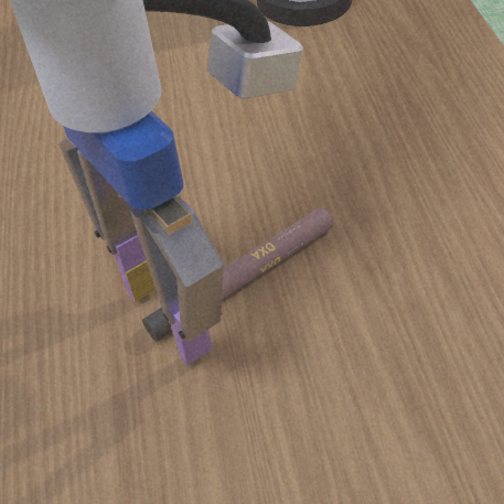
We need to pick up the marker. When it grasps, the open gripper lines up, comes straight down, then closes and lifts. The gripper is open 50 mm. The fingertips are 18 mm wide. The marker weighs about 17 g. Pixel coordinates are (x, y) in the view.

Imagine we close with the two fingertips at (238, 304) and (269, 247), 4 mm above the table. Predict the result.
A finger hits the marker on the way in.
